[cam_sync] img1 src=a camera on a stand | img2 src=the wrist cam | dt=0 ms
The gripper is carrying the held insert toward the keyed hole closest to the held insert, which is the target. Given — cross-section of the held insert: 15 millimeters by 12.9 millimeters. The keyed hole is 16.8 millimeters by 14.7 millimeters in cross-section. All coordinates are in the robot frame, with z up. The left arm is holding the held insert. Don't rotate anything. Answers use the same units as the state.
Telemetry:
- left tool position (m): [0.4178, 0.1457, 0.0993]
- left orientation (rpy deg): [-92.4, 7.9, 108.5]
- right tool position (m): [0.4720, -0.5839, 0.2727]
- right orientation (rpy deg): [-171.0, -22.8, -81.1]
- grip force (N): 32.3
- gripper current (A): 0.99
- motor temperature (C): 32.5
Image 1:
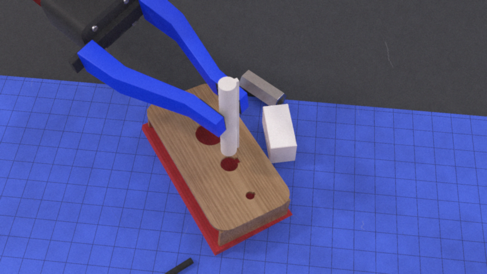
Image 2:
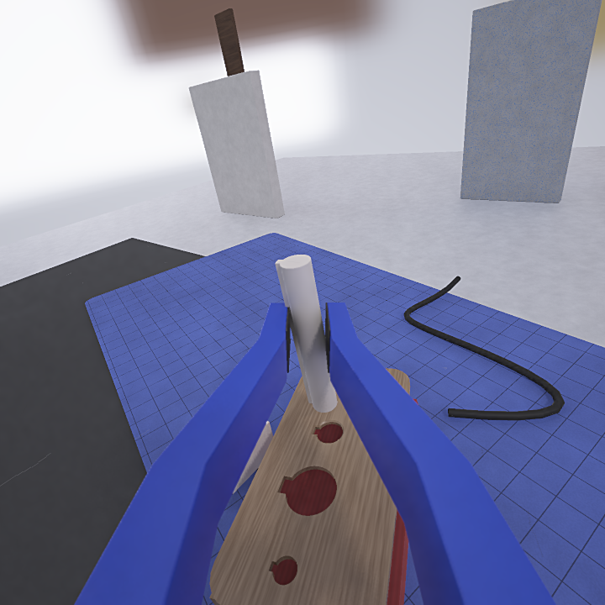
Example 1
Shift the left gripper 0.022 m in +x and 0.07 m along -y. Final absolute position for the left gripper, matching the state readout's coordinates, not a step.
[0.4398, 0.0757, 0.0993]
